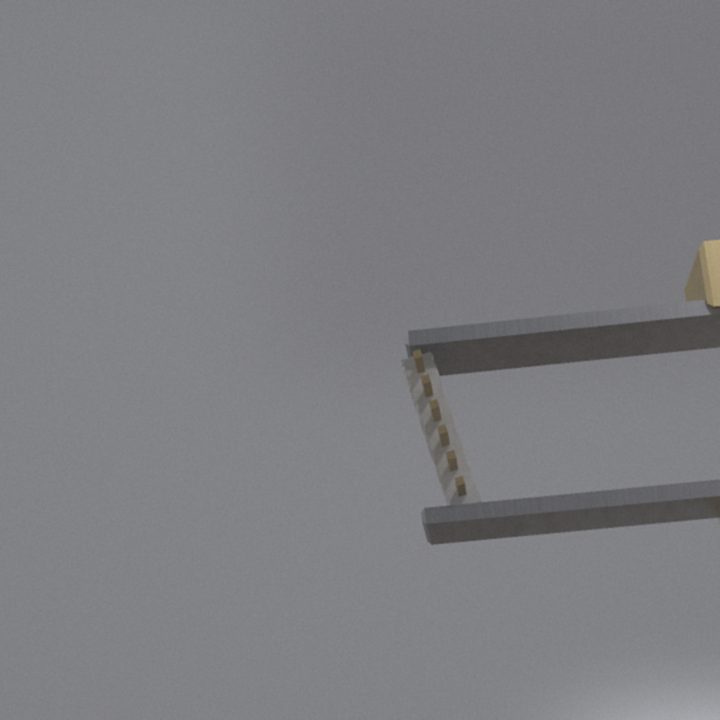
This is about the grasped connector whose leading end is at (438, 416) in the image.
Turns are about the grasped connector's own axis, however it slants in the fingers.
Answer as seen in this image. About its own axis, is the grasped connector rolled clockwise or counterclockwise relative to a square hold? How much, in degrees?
Counterclockwise, 12 deg
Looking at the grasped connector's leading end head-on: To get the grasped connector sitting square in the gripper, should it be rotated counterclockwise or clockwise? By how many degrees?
Clockwise, 12 deg
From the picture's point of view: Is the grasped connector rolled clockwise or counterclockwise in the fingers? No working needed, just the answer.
Counterclockwise
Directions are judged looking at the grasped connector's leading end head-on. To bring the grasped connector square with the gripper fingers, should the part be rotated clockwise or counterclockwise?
Clockwise
